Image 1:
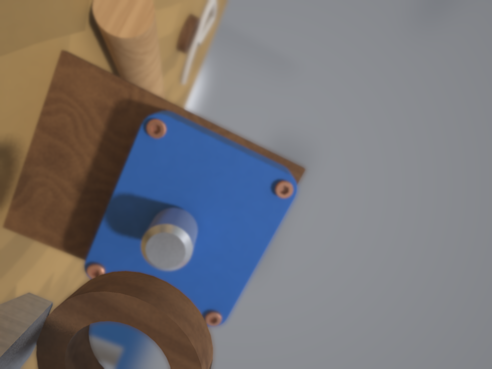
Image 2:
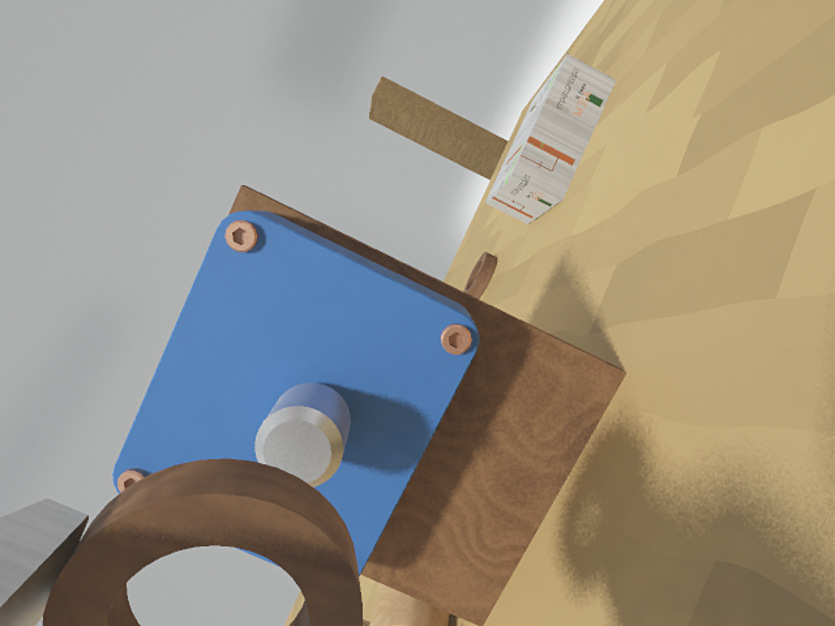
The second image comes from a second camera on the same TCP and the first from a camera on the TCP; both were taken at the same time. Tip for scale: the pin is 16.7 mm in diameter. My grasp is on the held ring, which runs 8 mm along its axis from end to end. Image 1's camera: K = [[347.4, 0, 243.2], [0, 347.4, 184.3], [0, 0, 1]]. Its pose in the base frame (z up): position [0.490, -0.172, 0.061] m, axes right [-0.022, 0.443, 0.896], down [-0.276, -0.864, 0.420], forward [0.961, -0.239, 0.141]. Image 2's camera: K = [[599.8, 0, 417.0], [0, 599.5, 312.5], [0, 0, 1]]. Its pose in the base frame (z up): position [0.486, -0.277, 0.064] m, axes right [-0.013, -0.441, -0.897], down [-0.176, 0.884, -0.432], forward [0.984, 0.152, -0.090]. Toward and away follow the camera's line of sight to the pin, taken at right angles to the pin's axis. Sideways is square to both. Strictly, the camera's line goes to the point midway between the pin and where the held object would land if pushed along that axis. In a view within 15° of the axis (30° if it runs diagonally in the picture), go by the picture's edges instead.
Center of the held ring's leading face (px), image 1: (136, 342)
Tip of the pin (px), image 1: (165, 250)
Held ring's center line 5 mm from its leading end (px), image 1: (125, 359)
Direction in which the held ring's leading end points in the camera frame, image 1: [0.14, -0.22, 0.96]
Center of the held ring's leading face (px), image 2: (220, 583)
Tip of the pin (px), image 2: (297, 452)
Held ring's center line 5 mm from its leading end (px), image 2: (214, 612)
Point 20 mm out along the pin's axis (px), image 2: (273, 505)
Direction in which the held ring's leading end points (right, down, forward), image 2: [-0.18, -0.22, 0.96]
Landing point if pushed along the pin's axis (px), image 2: (287, 449)
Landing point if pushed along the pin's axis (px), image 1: (171, 252)
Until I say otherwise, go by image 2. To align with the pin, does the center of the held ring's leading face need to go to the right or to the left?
Right
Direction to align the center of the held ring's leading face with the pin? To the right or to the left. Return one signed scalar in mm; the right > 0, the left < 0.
2
